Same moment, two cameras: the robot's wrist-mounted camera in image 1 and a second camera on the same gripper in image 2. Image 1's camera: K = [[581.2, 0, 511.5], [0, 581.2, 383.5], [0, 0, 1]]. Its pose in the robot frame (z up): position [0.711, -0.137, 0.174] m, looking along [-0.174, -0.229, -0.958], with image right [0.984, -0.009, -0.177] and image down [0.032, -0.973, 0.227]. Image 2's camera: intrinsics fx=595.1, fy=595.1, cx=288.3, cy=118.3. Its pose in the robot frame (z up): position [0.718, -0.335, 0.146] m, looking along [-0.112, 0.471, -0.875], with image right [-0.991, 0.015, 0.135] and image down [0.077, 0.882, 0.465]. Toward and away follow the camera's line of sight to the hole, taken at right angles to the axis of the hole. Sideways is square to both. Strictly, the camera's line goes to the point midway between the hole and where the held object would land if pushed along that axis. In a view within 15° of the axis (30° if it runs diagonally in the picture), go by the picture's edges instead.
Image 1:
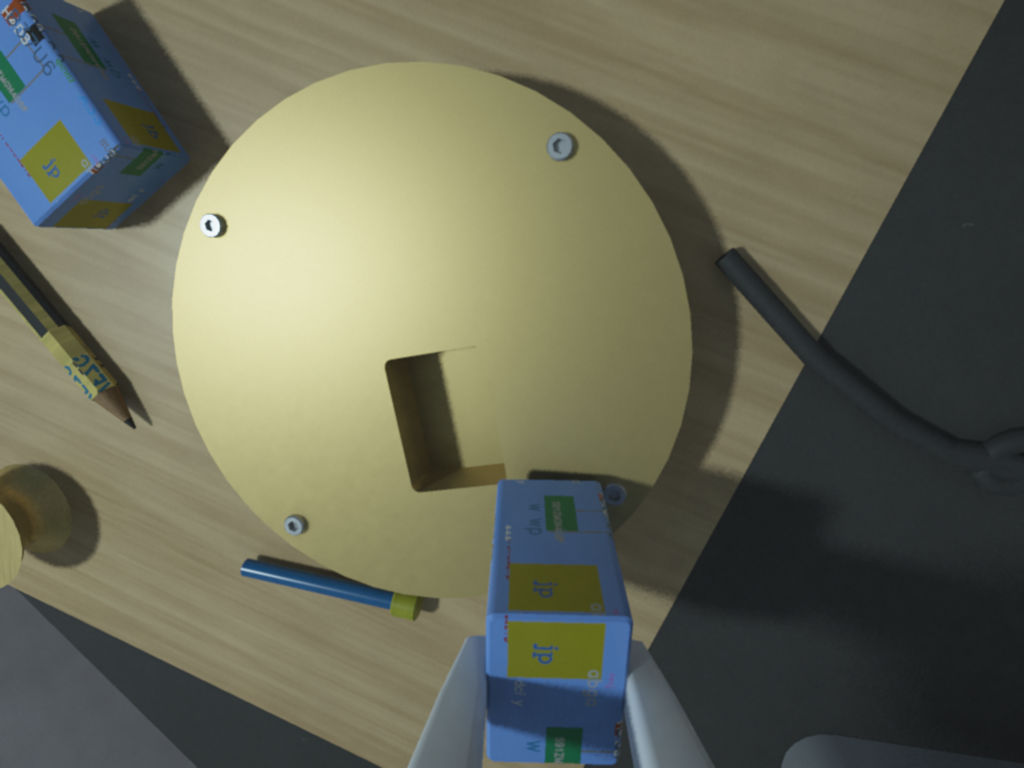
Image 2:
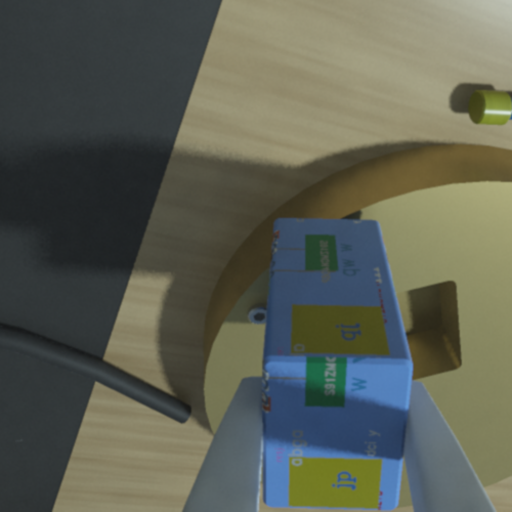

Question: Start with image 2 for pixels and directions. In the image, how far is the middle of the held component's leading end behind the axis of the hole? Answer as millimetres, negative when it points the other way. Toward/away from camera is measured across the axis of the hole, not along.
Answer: -39.2
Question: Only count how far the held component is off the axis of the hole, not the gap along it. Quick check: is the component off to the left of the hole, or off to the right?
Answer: It's off to the left.
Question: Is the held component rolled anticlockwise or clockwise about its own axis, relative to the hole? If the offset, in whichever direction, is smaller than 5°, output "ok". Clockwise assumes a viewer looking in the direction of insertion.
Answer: clockwise
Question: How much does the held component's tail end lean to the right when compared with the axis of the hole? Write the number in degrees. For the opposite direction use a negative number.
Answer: -6
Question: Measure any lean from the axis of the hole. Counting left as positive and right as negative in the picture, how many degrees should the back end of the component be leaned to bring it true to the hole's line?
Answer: -6°
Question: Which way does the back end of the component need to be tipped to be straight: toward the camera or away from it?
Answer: The back end needs to be tipped away from the camera.
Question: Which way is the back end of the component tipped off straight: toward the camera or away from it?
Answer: The back end is tipped toward the camera.
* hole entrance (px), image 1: [445, 422]
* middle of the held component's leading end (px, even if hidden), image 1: [547, 540]
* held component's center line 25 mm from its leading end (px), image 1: [550, 602]
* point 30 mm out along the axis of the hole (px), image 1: [409, 459]
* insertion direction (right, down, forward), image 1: [0.18, -0.23, 0.96]
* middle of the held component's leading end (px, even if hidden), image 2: [324, 280]
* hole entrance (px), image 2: [414, 336]
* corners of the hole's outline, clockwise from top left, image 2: [360, 302], [455, 278], [462, 368], [376, 389]
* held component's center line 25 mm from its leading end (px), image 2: [328, 344]
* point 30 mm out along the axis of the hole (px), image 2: [449, 424]
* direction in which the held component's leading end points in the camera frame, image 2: [0.02, -0.35, 0.94]
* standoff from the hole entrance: 4.5 mm
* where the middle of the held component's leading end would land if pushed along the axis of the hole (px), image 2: [321, 269]
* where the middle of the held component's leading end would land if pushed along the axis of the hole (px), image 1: [548, 532]
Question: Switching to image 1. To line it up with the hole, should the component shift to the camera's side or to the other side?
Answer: the camera's side
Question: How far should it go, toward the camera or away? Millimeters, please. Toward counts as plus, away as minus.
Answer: +15.2 mm
